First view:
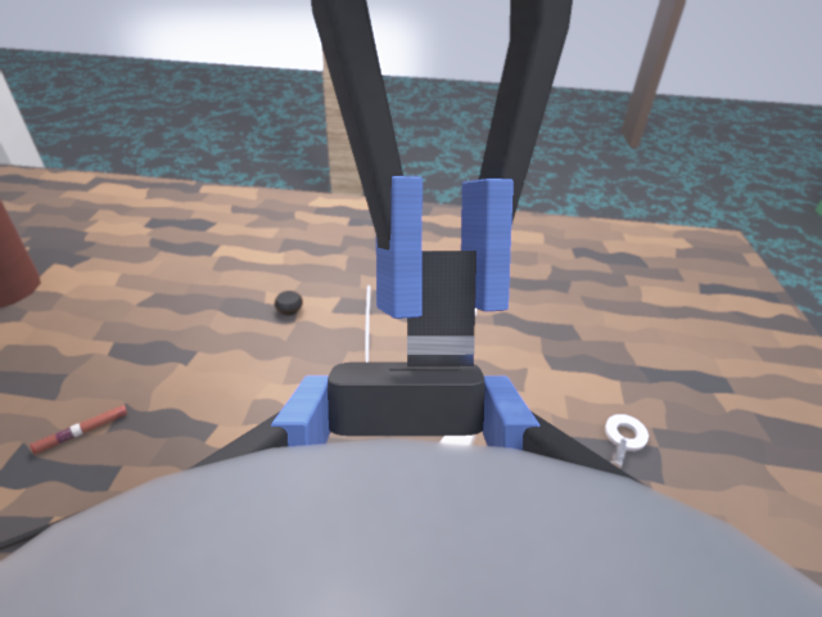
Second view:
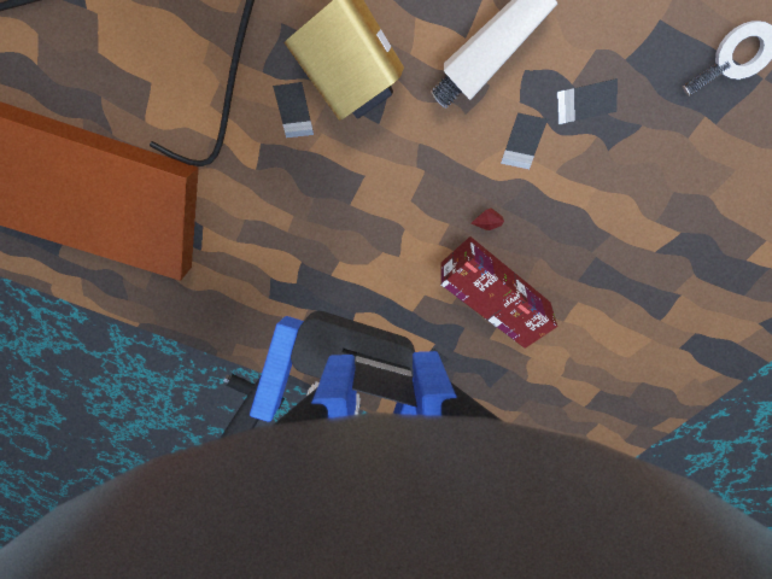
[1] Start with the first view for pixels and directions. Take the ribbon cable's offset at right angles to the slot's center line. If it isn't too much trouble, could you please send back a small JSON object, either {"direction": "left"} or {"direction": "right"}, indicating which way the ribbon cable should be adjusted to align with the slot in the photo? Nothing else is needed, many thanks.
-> {"direction": "left"}
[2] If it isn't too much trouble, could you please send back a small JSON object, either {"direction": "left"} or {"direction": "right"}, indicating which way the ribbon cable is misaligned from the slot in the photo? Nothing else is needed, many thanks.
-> {"direction": "right"}
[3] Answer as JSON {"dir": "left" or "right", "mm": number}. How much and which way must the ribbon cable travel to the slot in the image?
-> {"dir": "left", "mm": 5.0}
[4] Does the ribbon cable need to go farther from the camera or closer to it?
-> Closer to the camera, by 1.2 mm.
